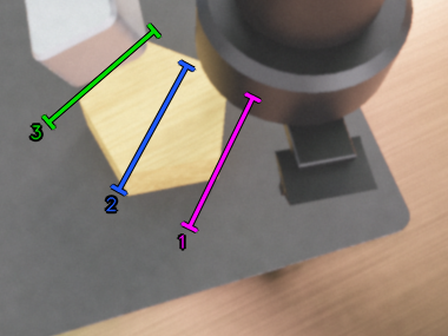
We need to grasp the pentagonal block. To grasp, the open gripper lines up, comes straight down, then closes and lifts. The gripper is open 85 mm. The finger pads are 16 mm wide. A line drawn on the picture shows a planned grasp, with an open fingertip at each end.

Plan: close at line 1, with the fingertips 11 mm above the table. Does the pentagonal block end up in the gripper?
No.
